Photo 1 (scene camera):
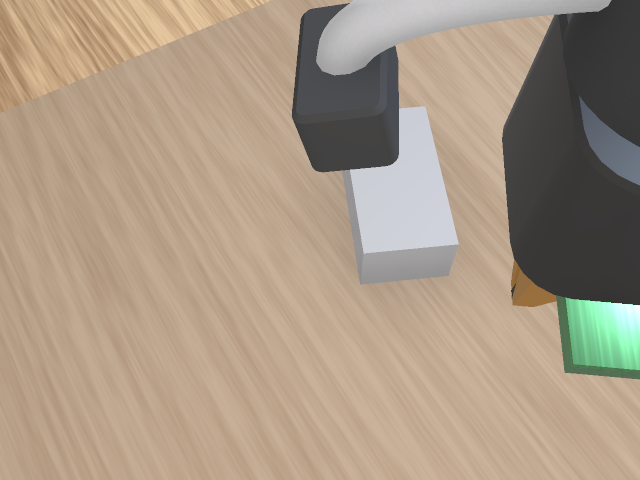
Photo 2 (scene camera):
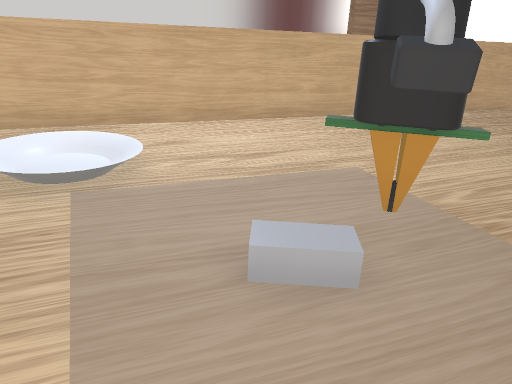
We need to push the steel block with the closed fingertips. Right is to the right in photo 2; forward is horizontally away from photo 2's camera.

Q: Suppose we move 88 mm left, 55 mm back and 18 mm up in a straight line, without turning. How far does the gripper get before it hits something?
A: All the way
